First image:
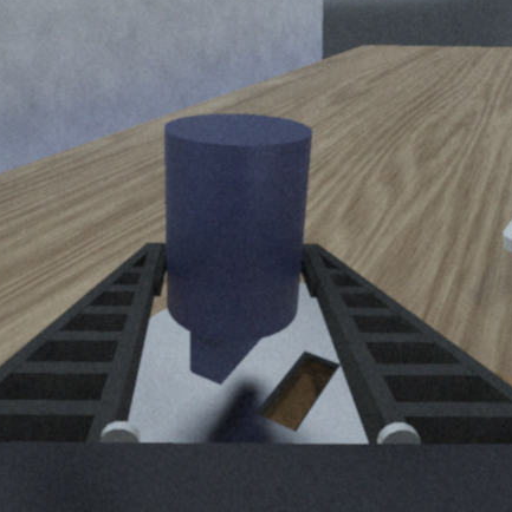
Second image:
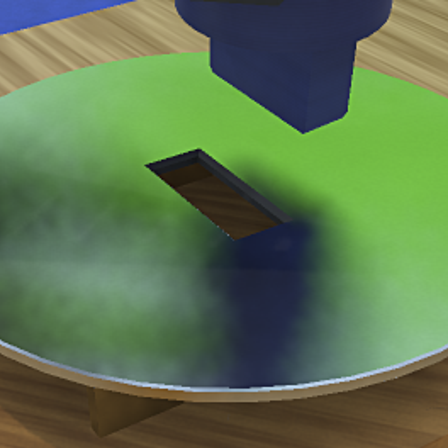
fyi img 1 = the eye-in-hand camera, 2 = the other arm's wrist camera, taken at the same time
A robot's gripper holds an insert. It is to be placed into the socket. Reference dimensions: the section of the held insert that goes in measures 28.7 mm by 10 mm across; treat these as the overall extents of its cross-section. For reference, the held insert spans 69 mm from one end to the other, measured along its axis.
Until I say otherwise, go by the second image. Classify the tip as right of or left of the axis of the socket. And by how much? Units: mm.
right, 10.5 mm
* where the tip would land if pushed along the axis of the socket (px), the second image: (272, 145)
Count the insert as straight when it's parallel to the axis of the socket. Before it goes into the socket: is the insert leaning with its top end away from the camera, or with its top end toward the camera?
toward
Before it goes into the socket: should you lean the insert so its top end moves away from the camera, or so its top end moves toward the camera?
away
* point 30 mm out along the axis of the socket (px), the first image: (300, 299)
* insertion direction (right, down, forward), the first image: [0.05, 0.95, 0.30]
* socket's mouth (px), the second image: (215, 191)
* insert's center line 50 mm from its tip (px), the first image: (235, 195)
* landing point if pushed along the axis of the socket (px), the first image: (231, 380)
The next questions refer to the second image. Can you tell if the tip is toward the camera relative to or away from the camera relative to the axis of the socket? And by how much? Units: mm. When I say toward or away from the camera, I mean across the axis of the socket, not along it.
away, 17.9 mm
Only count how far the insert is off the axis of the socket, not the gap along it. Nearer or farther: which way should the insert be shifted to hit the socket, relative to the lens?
Nearer
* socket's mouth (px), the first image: (300, 387)
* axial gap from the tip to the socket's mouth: 10.2 mm
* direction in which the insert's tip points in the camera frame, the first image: [-0.02, 0.96, 0.27]
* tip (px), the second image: (275, 94)
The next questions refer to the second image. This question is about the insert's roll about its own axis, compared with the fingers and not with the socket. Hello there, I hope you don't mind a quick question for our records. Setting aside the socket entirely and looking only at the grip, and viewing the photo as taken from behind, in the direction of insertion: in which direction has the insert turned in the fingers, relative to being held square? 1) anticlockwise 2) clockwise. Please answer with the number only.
2
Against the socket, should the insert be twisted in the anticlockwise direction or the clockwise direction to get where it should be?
clockwise
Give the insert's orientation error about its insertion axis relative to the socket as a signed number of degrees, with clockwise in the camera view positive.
-3.9°
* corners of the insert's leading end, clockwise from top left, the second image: (212, 72), (251, 58), (342, 117), (302, 134)
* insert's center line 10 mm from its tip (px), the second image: (279, 41)
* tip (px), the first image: (230, 352)
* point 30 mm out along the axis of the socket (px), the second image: (217, 19)
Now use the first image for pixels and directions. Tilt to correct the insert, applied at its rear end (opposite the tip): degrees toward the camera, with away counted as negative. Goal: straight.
2.4°
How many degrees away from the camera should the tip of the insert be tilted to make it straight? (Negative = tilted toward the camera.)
2.4°
